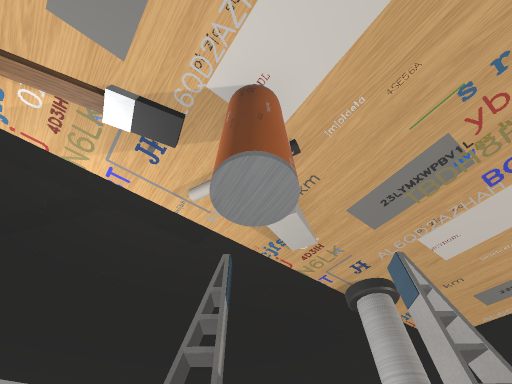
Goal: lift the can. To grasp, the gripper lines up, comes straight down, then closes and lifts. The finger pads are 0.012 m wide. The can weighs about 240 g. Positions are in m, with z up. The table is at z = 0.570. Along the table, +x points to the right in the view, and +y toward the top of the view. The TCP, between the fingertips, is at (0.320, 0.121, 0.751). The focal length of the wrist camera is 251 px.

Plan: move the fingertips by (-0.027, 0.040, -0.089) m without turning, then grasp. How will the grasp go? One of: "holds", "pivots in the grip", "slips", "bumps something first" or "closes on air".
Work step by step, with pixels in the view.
Open fingertips: (194, 102) and (307, 101)
Their height above the table: 0.092 m
Way in: clear.
Between the pads: nothing. They close 0.008 m to the side of it.
Answer: closes on air

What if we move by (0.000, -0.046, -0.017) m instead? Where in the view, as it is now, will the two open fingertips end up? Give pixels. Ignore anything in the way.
(238, 285) and (353, 284)

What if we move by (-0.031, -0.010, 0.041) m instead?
(131, 383) and (341, 380)

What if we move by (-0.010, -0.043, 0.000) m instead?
(218, 310) and (346, 309)

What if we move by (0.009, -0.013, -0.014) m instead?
(253, 254) and (389, 252)

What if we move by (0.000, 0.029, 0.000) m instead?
(227, 213) and (417, 211)

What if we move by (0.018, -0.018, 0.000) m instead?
(271, 284) and (416, 282)

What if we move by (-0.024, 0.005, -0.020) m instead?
(184, 221) and (327, 219)
